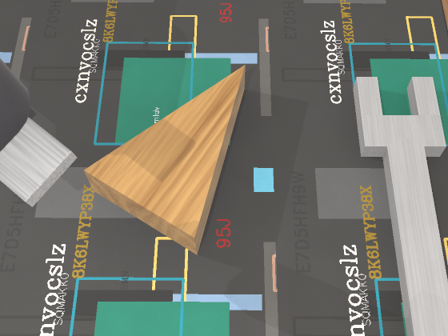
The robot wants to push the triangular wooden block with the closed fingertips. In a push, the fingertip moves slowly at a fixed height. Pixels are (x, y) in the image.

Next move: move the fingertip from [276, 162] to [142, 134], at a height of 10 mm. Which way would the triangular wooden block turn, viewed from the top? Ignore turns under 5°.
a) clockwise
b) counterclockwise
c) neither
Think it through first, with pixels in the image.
In the image, it goes mostly left.
The center of mass is at [178, 163].
The push's line passes above the center of mass.
Pushing left, above the center of mass, turns it counterclockwise.
Answer: b
